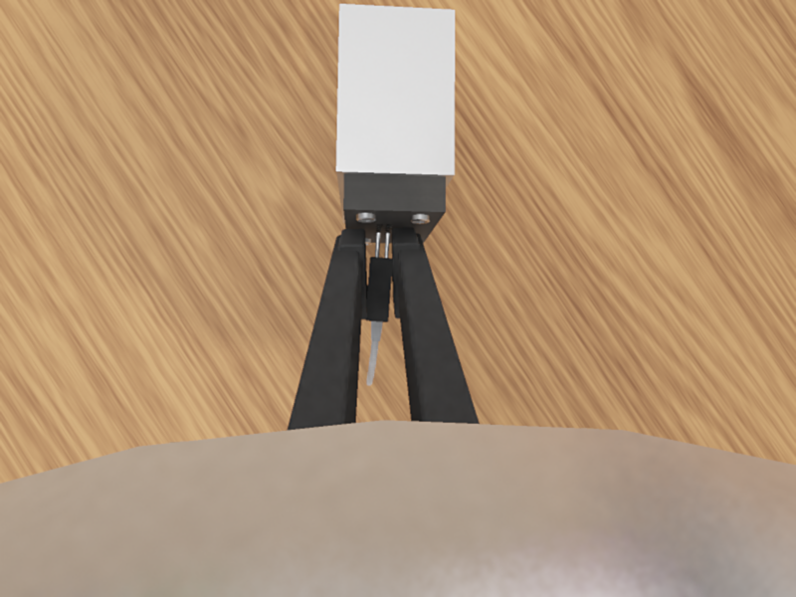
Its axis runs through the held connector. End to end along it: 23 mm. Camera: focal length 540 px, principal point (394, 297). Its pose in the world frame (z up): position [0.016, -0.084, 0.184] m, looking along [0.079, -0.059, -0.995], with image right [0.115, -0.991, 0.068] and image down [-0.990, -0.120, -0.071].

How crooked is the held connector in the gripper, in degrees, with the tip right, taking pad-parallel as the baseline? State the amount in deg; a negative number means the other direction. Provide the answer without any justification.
6
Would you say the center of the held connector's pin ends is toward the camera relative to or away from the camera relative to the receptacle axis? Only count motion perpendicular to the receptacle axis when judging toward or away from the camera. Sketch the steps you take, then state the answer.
Tip at (383, 235), receptacle at (383, 229)
Gap along the axis ≈ 2.1 mm
Pushed straight in, it lands at (383, 227)
Its miss has a component of 1.9 px toward the camera
Scale that way ≈ 0.71 px/mm
Offset = 1.9 / 0.71 = 2.7 mm
So: Toward
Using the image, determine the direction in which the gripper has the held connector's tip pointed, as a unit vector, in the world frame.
[0.99, 0.05, 0.11]
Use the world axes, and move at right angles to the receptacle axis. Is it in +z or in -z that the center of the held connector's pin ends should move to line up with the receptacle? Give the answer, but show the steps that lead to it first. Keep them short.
Move right ≈ 0.0 mm, along [0.10, -0.99, 0.04]
Move away from the camera ≈ 2.7 mm, along [0.00, -0.04, -1.00]
z: 0.0 × 0.04 + 2.7 × -1.0 = -2.7 mm
So: -z
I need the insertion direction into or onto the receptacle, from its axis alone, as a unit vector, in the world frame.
[0.99, 0.10, 0.00]
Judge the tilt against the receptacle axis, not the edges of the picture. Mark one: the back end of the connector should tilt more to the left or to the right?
right
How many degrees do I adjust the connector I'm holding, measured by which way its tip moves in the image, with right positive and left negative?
-3°
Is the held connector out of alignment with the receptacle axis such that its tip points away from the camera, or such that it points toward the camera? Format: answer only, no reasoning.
Toward
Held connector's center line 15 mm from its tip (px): (379, 289)
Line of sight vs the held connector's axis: 85°
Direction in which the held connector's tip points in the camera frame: [0.07, -1.00, -0.03]
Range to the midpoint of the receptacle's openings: 15.3 cm
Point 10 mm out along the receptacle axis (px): (383, 264)
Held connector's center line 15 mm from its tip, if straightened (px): (382, 289)
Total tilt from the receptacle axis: 7°
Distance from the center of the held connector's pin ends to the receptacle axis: 2.7 mm
